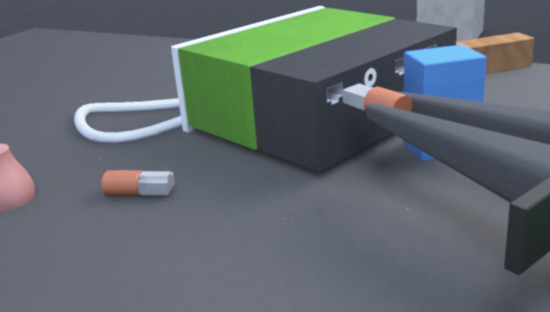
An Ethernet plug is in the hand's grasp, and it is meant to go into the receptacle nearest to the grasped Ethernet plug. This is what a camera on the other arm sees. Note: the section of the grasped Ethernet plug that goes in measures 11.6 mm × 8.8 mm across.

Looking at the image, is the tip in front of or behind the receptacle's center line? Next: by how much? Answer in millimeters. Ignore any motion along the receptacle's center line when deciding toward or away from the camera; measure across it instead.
1.1 mm in front

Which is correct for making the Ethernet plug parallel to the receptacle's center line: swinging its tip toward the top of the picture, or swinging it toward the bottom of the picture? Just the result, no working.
Down

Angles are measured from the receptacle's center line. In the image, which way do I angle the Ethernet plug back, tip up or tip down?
Tip down

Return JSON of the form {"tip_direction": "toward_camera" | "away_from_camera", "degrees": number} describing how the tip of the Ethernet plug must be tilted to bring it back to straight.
{"tip_direction": "toward_camera", "degrees": 5.1}

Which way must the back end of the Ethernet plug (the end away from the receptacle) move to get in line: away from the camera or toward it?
Away from the camera
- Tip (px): (350, 92)
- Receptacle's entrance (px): (334, 92)
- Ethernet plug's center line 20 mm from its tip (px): (380, 102)
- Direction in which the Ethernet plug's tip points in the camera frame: [-0.67, -0.28, 0.69]
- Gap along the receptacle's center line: 10.9 mm
